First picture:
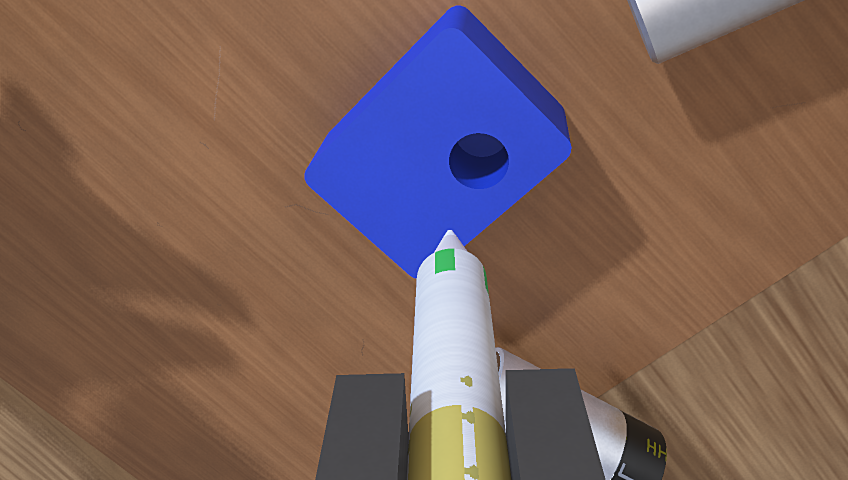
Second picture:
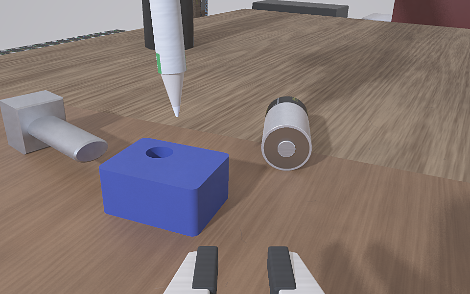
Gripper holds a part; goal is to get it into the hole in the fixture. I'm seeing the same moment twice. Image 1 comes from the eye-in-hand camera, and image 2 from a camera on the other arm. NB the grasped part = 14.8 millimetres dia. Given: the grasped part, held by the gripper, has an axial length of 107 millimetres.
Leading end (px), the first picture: (450, 232)
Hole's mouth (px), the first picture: (478, 161)
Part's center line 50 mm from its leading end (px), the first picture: (453, 343)
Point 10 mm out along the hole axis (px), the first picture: (477, 176)
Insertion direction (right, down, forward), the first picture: [0.10, -0.46, 0.88]
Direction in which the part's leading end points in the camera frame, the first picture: [0.02, -0.42, 0.91]
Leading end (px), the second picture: (177, 116)
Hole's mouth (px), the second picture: (159, 152)
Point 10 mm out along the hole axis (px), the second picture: (158, 136)
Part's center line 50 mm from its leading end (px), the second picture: (167, 21)
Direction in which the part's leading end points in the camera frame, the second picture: [0.05, 0.93, 0.36]
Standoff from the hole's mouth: 22 mm
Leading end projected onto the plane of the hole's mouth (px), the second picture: (178, 153)
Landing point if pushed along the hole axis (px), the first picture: (455, 194)
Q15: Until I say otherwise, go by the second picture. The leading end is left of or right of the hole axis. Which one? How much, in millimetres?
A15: Right, 11 mm
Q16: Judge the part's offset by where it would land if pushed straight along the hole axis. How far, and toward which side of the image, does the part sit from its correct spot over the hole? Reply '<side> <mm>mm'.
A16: right 11mm
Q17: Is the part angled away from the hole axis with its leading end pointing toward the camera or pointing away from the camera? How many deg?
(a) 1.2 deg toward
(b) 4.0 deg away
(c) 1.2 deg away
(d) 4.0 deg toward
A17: d
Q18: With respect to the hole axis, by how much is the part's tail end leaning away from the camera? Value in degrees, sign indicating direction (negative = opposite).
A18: 4.0
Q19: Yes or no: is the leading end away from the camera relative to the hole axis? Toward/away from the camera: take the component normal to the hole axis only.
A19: No
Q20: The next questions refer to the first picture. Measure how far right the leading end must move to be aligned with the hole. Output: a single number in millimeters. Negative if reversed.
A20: 5
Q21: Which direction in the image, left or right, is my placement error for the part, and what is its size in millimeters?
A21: Left, 5 mm
